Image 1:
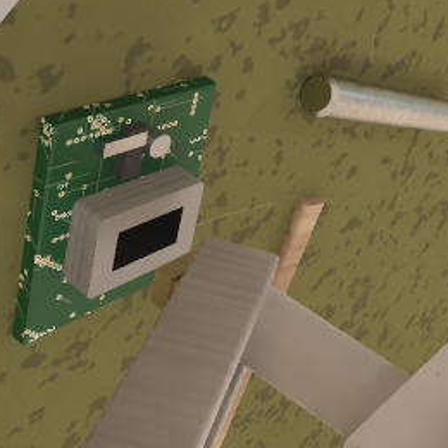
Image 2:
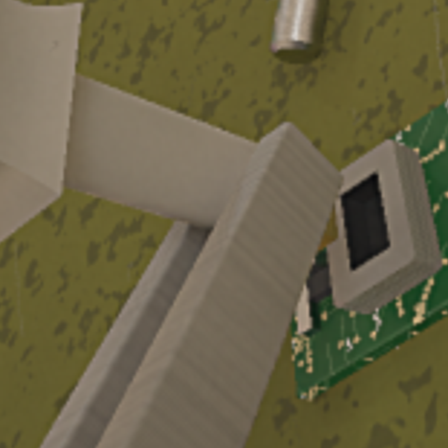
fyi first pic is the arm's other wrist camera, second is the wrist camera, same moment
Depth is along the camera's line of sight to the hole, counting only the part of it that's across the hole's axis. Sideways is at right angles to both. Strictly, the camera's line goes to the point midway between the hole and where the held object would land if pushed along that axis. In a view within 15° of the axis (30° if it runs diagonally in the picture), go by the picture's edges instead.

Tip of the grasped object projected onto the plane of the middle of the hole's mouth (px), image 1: [142, 239]
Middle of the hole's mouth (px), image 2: [364, 220]
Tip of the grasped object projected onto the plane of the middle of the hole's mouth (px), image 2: [364, 229]
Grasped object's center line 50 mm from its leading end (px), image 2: [37, 116]
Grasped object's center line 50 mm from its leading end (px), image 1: [395, 416]
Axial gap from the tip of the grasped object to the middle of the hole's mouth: 10.9 mm
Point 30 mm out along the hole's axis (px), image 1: [259, 322]
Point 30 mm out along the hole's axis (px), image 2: [231, 173]
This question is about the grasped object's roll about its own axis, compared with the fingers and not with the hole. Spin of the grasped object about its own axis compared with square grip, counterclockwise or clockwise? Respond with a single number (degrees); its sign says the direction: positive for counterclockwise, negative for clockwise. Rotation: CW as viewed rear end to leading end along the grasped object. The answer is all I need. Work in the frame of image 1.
0
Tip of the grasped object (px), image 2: [320, 214]
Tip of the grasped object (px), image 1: [180, 269]
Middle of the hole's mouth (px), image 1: [148, 238]
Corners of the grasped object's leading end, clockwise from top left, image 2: [302, 191], [331, 171], [338, 237], [308, 258]
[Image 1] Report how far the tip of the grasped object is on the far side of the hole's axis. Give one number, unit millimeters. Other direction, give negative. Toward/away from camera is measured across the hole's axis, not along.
-1.3
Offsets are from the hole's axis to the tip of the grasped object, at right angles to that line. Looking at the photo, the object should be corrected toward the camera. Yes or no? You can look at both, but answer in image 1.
No
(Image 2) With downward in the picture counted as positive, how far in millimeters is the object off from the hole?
+1.4 mm
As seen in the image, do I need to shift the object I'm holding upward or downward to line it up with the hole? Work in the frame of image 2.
upward
